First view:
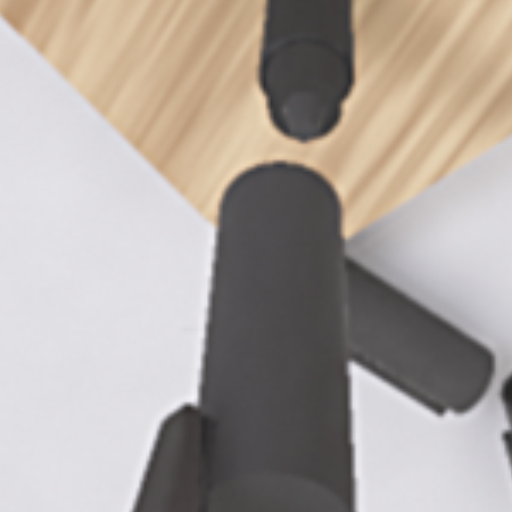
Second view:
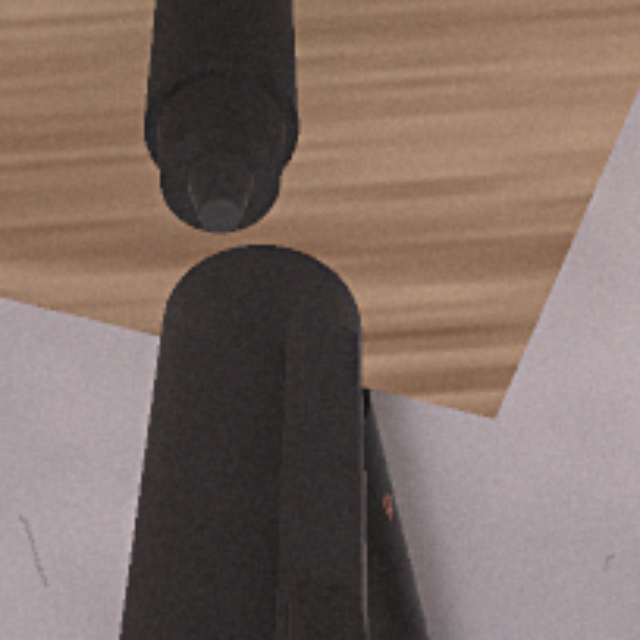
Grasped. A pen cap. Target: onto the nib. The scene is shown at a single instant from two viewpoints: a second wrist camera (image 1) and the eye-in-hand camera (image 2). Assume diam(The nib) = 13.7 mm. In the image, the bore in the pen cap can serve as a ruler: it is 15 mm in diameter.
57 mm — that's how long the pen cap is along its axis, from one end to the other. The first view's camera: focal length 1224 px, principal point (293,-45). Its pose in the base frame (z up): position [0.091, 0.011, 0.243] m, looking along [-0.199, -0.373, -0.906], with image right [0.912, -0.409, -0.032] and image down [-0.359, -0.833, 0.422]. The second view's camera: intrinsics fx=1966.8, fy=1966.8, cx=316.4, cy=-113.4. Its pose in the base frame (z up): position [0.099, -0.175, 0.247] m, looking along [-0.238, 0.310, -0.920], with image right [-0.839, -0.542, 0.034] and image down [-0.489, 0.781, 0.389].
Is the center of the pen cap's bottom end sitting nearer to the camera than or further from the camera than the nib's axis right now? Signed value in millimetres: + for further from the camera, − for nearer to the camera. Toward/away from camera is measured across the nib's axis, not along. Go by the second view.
+0.9

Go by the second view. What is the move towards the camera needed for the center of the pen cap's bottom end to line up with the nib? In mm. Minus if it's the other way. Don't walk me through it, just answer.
+0.9

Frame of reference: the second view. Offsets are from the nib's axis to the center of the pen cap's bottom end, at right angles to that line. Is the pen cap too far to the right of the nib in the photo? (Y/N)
Y

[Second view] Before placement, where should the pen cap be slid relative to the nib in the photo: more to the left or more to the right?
It should be slid more to the left.
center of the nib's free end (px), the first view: (303,131)
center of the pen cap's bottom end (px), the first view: (280,212)
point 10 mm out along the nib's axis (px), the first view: (302,168)
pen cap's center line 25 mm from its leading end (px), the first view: (276,328)
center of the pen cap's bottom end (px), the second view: (262,327)
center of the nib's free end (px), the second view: (219,216)
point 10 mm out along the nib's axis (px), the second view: (218,274)
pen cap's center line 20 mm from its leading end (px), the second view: (253,472)
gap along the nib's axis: 17.1 mm
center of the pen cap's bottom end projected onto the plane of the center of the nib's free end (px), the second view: (260,224)
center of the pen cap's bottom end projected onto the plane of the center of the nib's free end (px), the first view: (284,146)

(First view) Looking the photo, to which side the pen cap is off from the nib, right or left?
Left

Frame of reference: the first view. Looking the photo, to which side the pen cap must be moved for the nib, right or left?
Right
